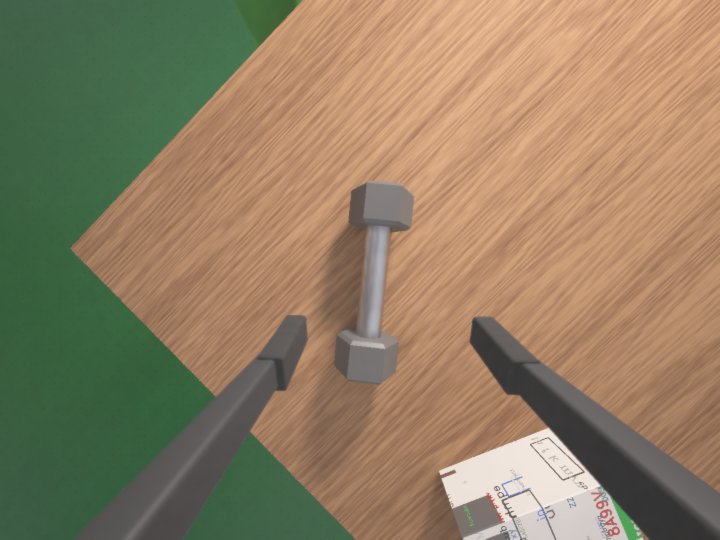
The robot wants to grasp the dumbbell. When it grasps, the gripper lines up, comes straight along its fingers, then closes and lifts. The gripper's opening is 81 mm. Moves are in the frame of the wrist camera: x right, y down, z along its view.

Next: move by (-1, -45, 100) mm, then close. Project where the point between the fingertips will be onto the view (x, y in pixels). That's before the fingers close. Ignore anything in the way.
(374, 252)

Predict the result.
It slips out of the fingers as they lift.

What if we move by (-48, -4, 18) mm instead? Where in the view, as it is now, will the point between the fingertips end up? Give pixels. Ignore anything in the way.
(299, 315)

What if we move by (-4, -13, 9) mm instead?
(378, 301)

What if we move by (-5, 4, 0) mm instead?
(378, 337)
